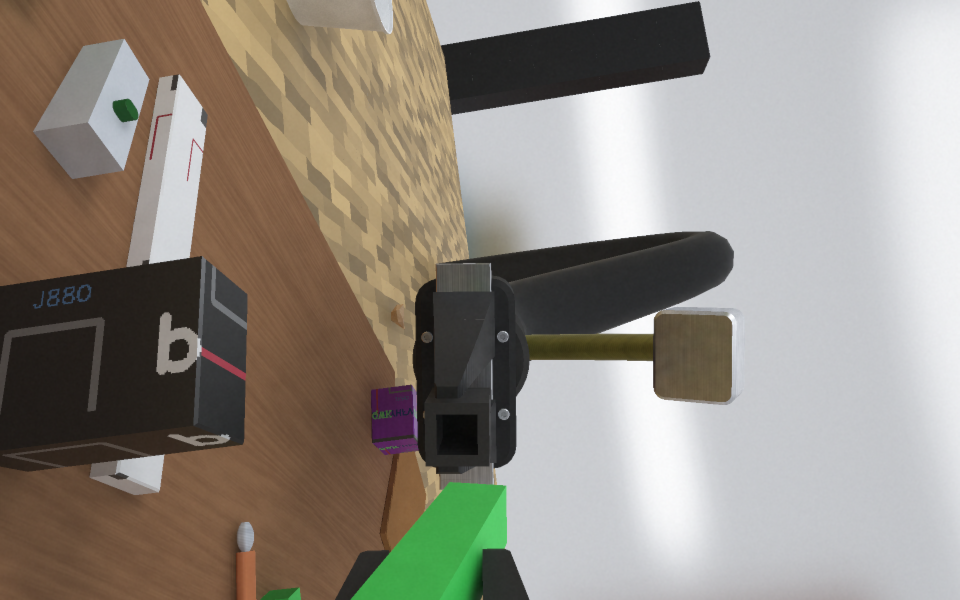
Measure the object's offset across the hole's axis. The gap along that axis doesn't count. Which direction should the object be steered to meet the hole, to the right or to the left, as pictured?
It should be steered to the left.
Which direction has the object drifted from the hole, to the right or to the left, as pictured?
It has drifted to the right.
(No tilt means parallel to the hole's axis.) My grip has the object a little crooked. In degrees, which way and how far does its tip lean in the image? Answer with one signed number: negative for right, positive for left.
-11°
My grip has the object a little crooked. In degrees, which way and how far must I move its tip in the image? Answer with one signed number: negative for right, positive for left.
11°
